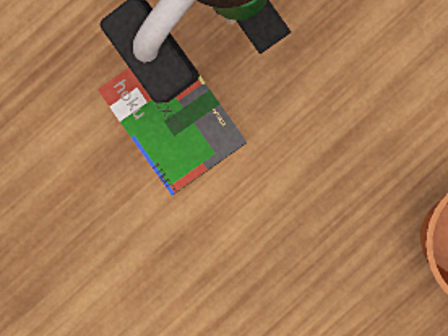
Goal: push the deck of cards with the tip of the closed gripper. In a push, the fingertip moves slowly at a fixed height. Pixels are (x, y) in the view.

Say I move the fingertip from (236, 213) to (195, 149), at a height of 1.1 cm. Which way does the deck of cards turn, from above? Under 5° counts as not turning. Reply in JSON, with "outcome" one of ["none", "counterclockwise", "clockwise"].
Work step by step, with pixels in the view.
In the view, it goes mostly up.
The center of mass is at (172, 116).
The push's line passes through the center of mass.
Pushing up, through the center of mass, slides it with almost no turn.
Answer: {"outcome": "none"}
